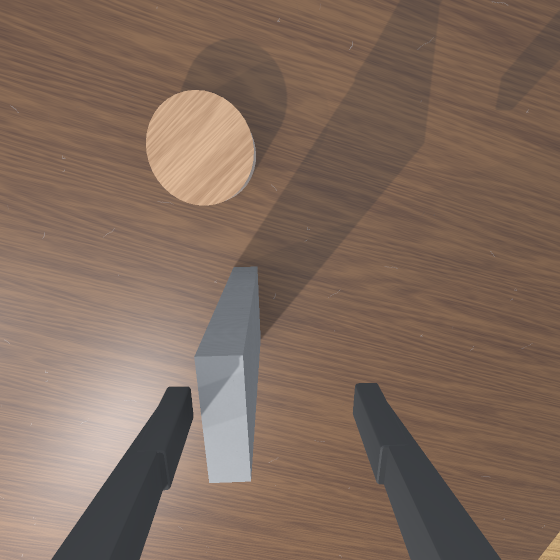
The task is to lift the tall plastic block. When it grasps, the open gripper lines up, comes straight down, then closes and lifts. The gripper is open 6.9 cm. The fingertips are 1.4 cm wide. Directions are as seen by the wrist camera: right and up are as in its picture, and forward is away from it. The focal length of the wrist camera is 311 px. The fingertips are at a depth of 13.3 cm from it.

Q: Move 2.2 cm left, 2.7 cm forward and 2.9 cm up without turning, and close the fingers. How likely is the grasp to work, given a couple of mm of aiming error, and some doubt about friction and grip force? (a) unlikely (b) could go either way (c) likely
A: c
